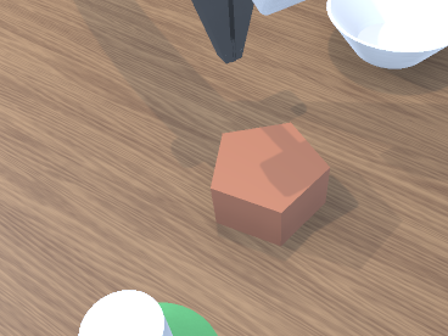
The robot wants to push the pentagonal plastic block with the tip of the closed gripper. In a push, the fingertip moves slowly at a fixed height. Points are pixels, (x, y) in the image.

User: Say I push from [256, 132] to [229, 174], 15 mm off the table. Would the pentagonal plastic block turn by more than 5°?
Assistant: Yes.
